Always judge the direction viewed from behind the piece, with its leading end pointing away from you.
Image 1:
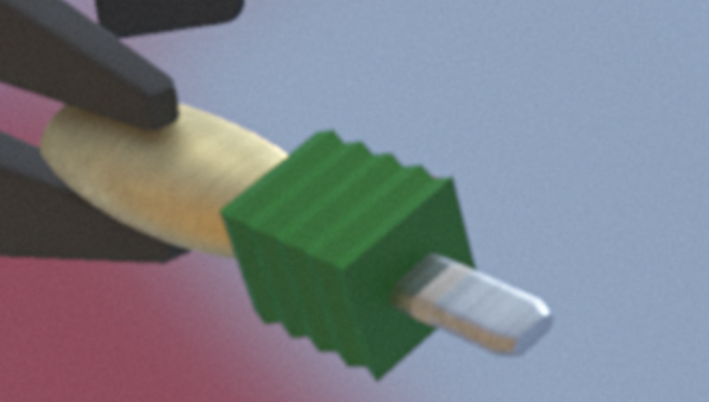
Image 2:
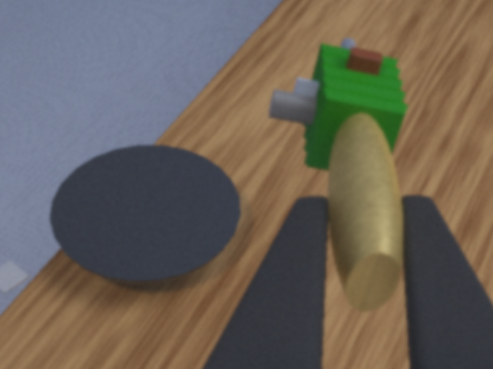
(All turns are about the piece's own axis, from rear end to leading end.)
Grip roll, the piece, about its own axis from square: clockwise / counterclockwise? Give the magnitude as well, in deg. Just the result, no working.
clockwise, 15°
